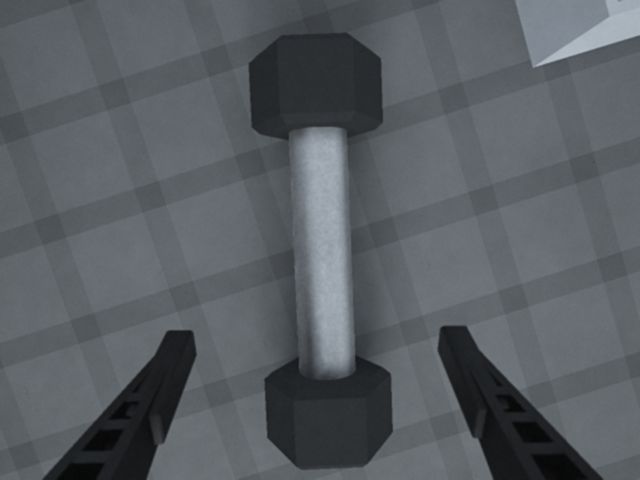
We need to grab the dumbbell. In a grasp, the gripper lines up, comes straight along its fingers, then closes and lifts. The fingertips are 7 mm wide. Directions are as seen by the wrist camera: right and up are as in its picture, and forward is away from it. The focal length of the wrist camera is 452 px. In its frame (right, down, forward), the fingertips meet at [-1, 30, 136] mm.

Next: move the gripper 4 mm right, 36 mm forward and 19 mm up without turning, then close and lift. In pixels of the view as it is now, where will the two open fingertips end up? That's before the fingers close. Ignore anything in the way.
[231, 272] and [423, 269]

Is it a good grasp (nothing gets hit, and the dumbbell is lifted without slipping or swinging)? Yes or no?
No

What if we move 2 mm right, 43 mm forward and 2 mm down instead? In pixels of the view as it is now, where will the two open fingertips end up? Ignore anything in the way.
[229, 324] and [413, 321]
